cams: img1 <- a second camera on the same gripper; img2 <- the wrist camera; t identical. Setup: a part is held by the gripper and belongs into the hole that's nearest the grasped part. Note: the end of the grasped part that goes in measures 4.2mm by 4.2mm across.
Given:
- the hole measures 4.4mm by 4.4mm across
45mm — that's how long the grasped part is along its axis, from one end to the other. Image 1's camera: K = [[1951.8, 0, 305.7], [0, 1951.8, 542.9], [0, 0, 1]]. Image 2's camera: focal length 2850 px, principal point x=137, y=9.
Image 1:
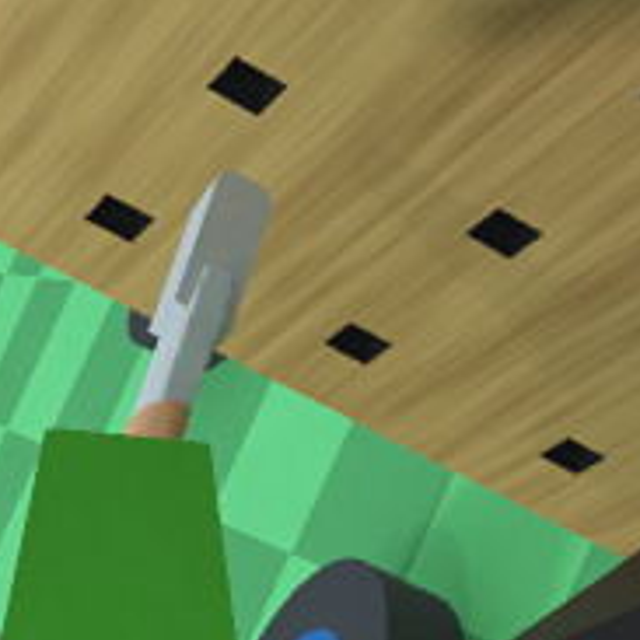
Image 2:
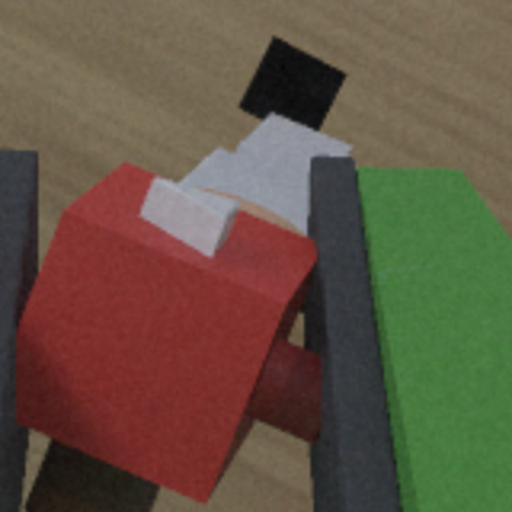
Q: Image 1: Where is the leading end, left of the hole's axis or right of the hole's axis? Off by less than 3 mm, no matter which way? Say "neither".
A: neither
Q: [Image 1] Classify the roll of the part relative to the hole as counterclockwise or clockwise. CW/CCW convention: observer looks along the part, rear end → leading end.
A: counterclockwise
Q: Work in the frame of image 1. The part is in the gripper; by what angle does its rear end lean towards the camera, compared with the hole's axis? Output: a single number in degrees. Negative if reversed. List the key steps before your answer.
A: If it were straight, the part would be seen about 52° from end-on
It's seen about 49° from end-on
Its rear end leans 52 - 49 = 3° closer to the camera, so its leading end points farther from the camera
Answer: 3
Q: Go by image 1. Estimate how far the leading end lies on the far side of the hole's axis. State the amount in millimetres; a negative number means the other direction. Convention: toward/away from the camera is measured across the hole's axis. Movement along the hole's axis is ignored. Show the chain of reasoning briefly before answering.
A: Image 1: leading end at x=239, y=187, hole at x=246, y=86
Image 2: leading end at x=301, y=164, hole at x=292, y=91
Let g be the gap along the axis, d the offset away from image 1's camera, and s the offset to the right in image 1
s ≈ 1.3 mm
In image 1 it looks 6.6 mm out along the axis: 0.76 g + 0.65 d = 6.6
In image 2 it looks 2.9 mm across the axis (down is positive): -0.76 d + 0.65 s = 2.9
Solving: g = 11.0 mm, d = -2.7 mm
Answer: -2.7
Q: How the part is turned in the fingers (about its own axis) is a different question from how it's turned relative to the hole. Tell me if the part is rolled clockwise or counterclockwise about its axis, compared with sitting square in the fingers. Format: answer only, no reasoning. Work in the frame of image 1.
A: clockwise
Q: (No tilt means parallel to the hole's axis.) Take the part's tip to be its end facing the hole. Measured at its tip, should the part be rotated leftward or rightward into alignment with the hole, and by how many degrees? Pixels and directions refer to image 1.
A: Leftward, 4°
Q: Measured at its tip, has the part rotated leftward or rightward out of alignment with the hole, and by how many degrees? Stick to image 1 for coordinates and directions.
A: Rightward, 4°
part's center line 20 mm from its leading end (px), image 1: x=159, y=417
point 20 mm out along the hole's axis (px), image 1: x=187, y=309
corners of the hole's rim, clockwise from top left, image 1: x=235, y=55, x=288, y=85, x=257, y=116, x=205, y=87
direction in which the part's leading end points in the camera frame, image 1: [0.23, -0.82, 0.53]
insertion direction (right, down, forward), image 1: [0.19, -0.86, 0.48]
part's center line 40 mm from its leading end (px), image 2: x=158, y=329
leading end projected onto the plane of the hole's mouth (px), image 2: x=339, y=122
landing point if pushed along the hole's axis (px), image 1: x=271, y=67
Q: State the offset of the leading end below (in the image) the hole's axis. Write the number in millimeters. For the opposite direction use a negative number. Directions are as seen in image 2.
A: 1.6
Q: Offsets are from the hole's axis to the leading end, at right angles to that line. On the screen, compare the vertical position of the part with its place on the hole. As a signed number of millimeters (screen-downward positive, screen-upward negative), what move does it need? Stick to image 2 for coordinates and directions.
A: -1.6 mm
